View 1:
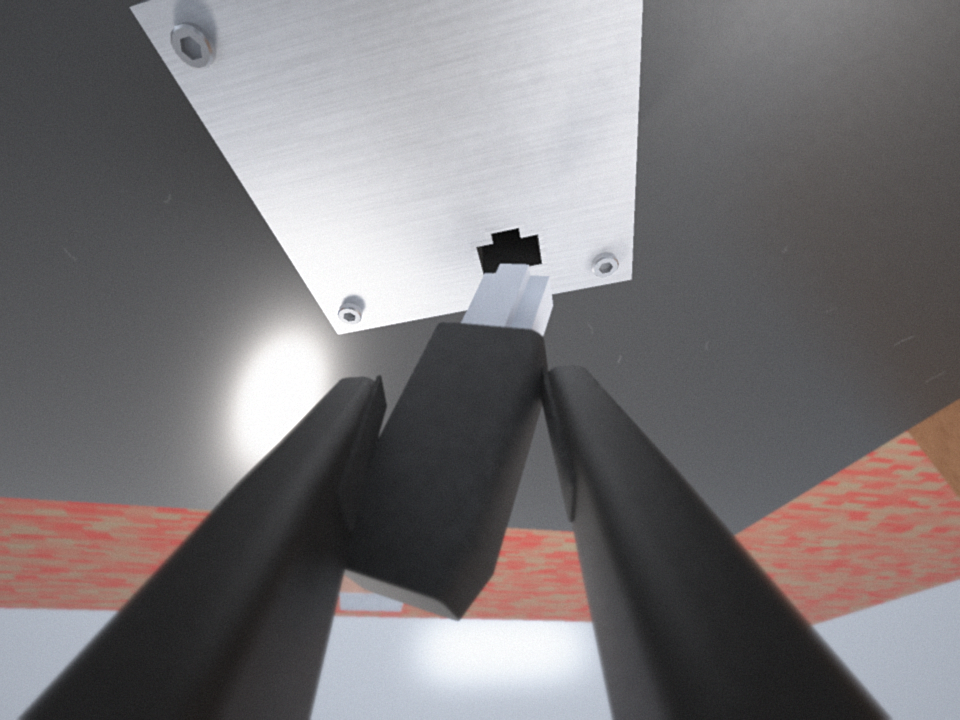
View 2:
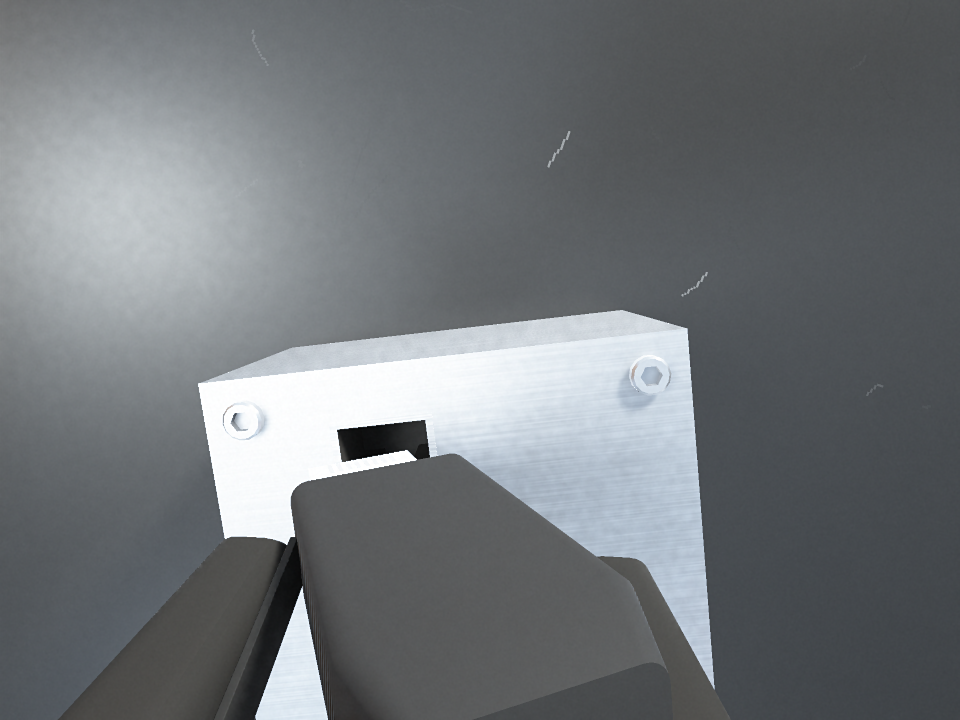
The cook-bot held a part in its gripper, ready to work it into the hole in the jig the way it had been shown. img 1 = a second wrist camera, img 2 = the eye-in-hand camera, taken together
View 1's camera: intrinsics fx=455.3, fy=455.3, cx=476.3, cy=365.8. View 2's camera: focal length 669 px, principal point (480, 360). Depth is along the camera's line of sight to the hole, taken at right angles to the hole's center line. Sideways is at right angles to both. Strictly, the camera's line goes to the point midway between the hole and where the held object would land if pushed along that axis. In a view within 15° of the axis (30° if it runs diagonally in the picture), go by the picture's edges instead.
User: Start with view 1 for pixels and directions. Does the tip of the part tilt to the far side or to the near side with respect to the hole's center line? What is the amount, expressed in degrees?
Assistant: near side, 1°
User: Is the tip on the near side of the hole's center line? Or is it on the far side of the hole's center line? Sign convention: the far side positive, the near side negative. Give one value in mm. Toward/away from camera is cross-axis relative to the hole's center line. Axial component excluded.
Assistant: -1.1
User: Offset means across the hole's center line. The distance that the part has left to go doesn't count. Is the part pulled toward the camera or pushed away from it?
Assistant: pulled
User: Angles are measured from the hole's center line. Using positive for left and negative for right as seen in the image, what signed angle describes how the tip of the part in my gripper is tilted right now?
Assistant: -20°
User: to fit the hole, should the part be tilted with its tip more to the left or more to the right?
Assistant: left
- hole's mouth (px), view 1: (509, 255)
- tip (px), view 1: (519, 288)
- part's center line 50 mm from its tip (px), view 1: (404, 578)
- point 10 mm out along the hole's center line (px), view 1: (513, 288)
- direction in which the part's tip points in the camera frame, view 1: [0.31, -0.76, 0.57]
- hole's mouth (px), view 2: (384, 449)
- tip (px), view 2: (361, 485)
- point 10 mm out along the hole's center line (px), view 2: (371, 471)
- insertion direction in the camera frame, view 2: [0.01, -0.13, 0.99]
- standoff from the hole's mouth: 11.8 mm
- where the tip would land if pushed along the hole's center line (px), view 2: (378, 458)
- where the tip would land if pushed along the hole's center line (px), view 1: (514, 249)
